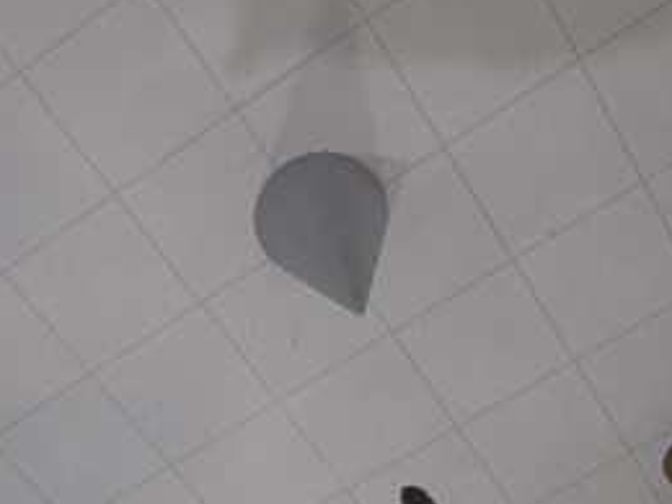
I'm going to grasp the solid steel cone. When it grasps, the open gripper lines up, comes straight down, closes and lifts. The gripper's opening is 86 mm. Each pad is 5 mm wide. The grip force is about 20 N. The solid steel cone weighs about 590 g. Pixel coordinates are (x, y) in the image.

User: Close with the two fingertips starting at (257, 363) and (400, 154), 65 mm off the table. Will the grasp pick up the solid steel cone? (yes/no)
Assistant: no
